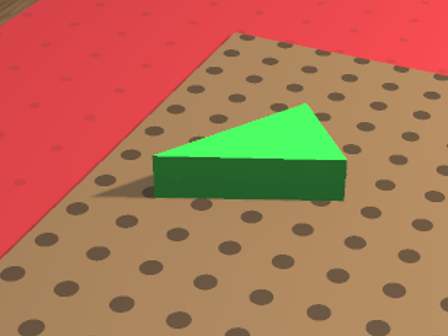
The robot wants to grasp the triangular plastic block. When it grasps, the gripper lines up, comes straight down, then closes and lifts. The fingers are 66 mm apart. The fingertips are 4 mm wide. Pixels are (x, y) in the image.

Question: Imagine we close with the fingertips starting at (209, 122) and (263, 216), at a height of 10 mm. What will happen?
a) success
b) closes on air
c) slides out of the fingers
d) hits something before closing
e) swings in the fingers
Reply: a
